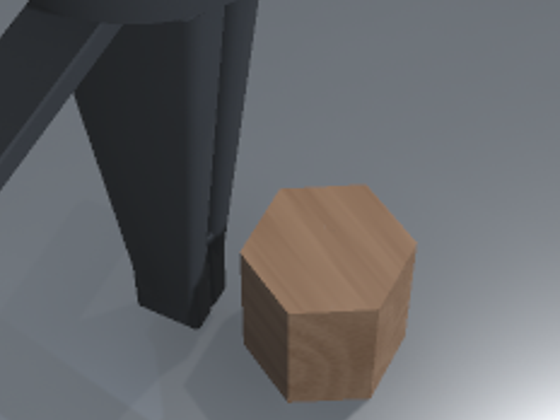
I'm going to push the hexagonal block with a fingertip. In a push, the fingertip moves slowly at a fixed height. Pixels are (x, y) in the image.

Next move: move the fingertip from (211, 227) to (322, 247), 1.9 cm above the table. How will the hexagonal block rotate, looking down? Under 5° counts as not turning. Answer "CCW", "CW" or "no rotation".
CW

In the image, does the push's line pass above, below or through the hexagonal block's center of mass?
Above it

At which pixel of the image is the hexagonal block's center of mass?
(326, 296)
